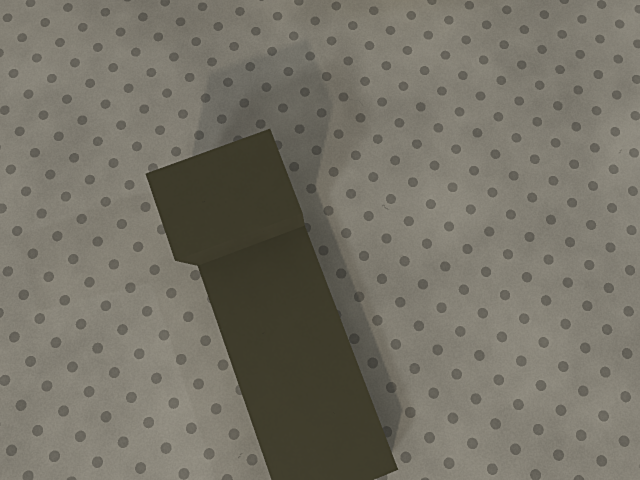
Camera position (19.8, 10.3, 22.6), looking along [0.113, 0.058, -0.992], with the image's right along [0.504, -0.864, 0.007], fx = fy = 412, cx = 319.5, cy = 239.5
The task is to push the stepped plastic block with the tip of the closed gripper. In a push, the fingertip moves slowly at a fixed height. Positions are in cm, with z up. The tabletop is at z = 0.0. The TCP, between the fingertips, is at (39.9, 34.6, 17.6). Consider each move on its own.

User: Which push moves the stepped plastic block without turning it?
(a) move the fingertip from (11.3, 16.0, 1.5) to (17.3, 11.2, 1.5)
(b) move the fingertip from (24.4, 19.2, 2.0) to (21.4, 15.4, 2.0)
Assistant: (b)

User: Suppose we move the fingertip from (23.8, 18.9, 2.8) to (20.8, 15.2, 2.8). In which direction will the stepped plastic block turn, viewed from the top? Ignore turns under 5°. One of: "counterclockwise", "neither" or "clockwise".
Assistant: neither

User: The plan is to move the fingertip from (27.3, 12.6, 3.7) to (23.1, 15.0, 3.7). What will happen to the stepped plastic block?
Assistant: It slides, and turns counterclockwise by about 10° (seen from above).

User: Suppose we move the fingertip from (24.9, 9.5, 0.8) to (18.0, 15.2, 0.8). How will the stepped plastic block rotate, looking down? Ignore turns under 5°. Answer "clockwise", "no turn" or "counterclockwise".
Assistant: counterclockwise

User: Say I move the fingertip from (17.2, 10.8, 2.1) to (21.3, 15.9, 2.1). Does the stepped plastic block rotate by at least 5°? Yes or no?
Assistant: No

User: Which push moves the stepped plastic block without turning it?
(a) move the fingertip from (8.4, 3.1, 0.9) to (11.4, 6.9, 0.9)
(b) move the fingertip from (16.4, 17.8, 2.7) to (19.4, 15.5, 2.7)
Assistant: (a)

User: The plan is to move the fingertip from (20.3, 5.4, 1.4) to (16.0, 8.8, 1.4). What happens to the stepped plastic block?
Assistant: It slides, and turns clockwise by about 20° (seen from above).

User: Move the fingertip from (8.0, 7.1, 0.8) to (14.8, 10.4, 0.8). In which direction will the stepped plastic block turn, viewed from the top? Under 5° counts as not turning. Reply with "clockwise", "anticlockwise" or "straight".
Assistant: anticlockwise
